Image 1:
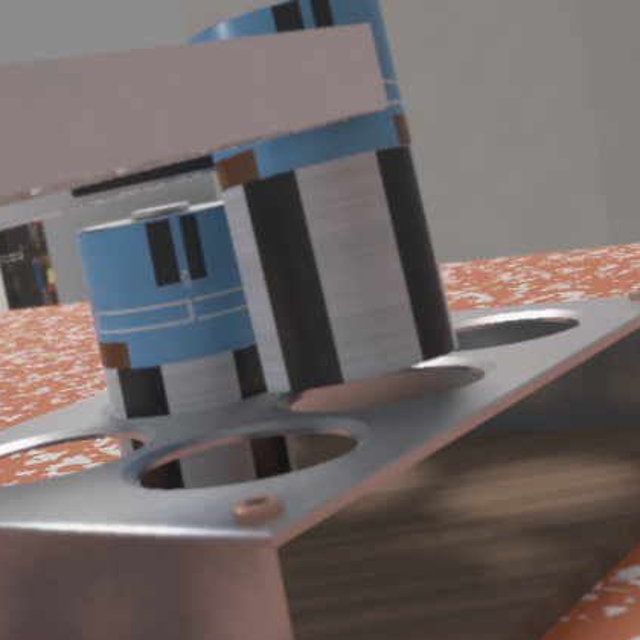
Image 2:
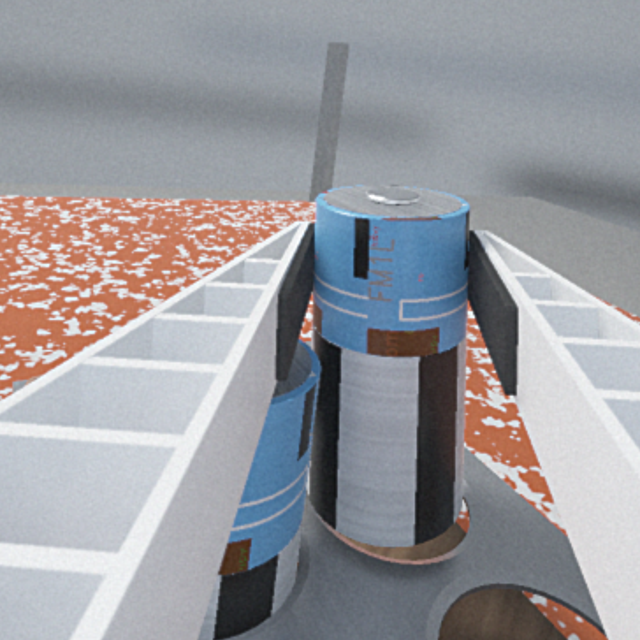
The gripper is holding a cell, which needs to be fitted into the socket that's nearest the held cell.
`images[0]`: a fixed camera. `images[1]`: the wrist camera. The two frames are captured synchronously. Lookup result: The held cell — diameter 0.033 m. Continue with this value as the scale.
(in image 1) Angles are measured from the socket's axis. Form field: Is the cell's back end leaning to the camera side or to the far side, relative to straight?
The back end leans 4° to the far side.

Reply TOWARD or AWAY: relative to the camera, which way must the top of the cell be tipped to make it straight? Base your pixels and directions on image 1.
TOWARD

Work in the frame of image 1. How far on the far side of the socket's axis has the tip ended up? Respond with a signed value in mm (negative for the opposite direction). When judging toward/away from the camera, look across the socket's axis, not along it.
0.9

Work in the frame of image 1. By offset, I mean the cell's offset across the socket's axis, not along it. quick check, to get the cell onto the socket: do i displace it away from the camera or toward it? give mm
toward the camera, 0.9 mm

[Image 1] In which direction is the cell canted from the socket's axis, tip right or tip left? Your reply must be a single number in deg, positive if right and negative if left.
3

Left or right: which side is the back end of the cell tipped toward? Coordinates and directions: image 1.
Left
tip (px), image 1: (362, 370)
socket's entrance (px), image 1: (384, 382)
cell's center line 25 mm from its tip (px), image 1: (329, 228)
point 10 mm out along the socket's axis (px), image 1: (374, 325)
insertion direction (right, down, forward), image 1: [0.19, 0.97, 0.14]
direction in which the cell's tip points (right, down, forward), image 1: [0.24, 0.97, 0.06]
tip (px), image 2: (384, 486)
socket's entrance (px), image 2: (392, 492)
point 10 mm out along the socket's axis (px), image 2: (397, 445)
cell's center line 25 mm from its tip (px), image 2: (387, 368)
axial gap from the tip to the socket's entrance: 2.6 mm
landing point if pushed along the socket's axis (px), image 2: (382, 499)
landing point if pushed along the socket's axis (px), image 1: (364, 385)
